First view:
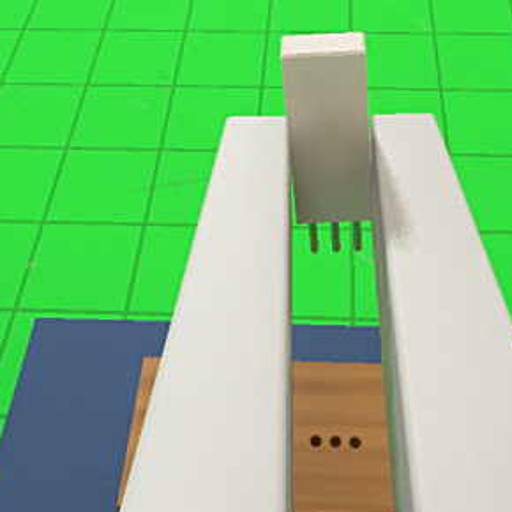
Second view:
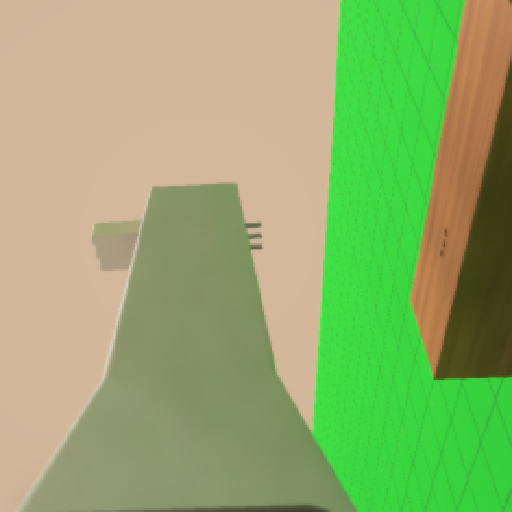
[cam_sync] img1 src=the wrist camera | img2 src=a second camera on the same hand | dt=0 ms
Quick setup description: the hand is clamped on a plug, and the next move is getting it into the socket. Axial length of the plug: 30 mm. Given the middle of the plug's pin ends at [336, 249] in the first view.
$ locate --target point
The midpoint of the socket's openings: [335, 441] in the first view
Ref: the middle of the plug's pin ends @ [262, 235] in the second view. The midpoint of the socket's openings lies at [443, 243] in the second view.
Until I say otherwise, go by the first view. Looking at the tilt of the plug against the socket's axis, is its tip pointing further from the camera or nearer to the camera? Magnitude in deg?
1 degree nearer

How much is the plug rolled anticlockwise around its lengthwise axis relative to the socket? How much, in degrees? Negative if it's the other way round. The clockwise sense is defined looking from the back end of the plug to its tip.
+2

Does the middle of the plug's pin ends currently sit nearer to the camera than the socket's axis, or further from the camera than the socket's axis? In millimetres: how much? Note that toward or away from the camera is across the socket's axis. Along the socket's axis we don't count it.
4.4 mm further

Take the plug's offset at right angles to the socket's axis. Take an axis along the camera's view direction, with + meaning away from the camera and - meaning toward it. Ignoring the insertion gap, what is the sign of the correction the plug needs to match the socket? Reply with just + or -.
-

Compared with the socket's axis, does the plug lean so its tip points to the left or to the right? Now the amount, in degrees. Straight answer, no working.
3 degrees right

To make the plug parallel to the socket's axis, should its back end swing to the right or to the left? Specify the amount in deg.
3 degrees right
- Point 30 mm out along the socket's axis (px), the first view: [334, 287]
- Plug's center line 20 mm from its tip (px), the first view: [327, 119]
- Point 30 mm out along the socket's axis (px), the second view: [270, 252]
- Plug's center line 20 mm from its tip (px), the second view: [152, 243]
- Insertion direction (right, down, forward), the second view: [1.00, -0.05, -0.05]
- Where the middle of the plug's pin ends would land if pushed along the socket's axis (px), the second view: [437, 226]
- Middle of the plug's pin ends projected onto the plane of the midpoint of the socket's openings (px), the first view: [336, 409]
